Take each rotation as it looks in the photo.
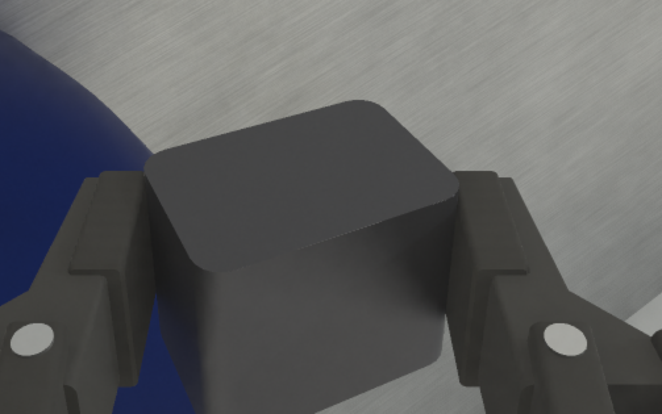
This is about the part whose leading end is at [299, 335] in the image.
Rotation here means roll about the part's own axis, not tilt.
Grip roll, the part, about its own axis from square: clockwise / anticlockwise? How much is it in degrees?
Anticlockwise, 25.9°
